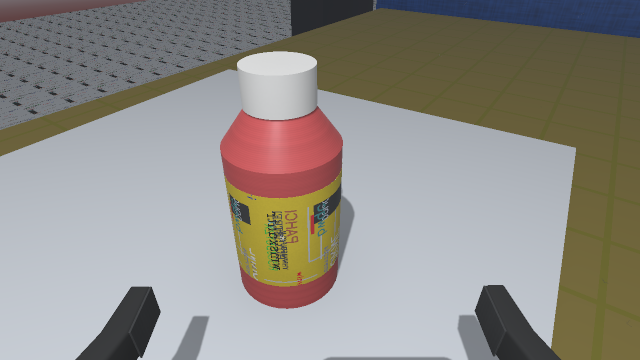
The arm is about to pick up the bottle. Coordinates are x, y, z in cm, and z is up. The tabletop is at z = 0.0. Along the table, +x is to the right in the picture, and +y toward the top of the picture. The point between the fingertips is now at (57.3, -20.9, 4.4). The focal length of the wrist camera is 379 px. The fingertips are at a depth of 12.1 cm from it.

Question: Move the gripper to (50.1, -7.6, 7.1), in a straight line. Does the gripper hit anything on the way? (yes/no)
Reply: yes

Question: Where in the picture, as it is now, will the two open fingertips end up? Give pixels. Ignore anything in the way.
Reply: (102, 78) and (282, 78)

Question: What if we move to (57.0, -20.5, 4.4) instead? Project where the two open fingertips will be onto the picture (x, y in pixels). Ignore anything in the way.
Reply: (152, 290) and (466, 289)
